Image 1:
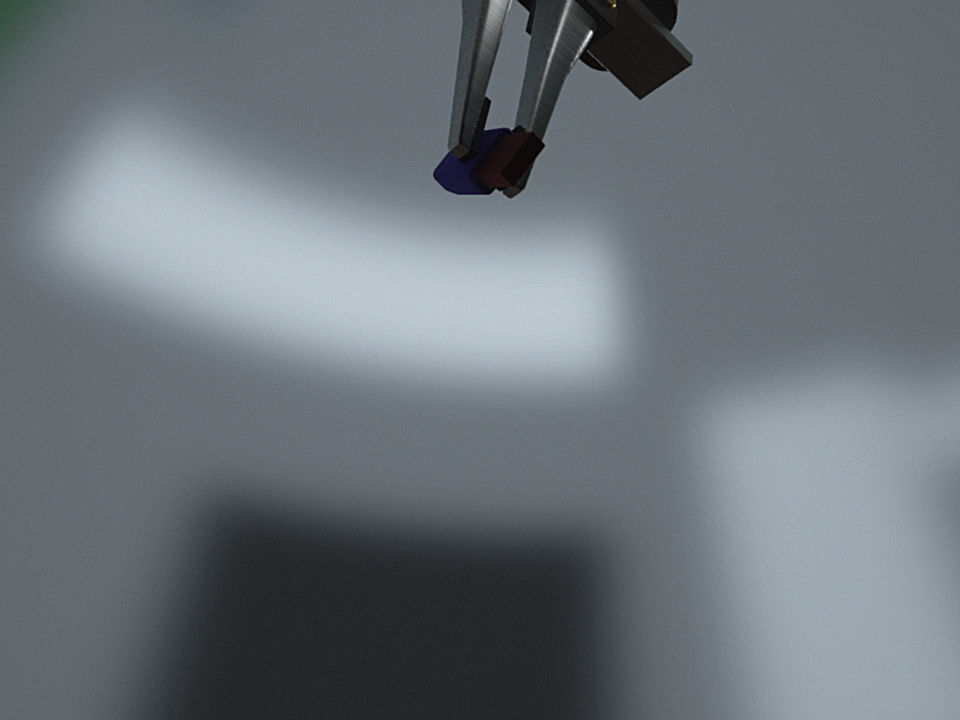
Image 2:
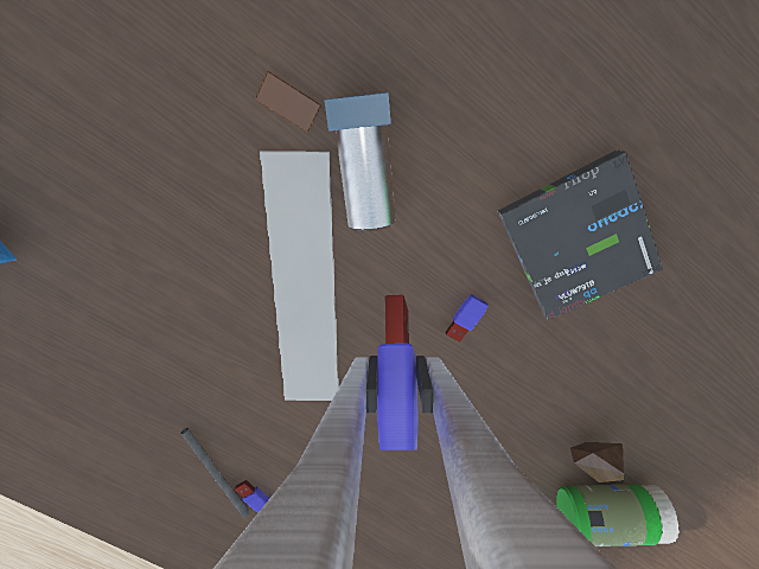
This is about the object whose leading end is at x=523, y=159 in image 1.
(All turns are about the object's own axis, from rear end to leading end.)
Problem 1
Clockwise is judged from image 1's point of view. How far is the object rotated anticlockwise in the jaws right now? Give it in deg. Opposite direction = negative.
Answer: -8
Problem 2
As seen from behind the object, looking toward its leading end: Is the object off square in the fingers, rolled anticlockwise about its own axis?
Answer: Yes
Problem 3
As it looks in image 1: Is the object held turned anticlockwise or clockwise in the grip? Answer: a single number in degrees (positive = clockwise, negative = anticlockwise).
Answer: +8
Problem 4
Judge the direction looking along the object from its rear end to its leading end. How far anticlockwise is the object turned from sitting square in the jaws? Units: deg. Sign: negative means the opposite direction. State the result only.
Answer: +8
